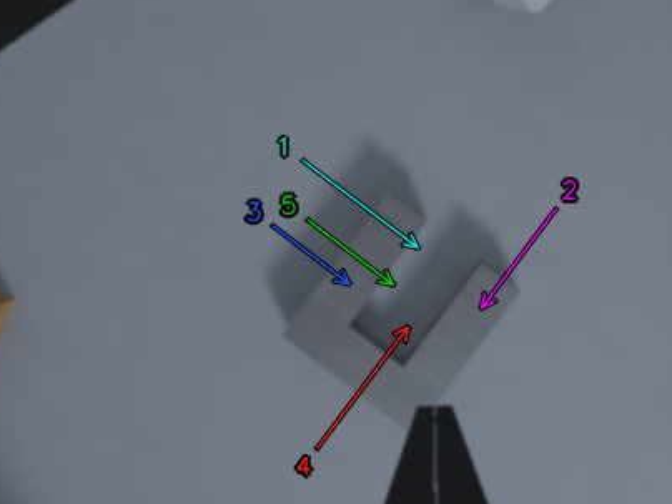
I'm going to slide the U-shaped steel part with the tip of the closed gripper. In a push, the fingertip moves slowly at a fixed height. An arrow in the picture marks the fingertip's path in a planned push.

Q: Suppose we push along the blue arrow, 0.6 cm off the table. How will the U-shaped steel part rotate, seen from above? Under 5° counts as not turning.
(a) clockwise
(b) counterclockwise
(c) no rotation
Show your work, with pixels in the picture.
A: The push goes from (272, 225) to (349, 283).
In the picture, it goes mostly right.
The center of mass is at (395, 318).
The push's line passes through the center of mass.
Pushing right, through the center of mass, slides it with almost no turn.
Answer: c
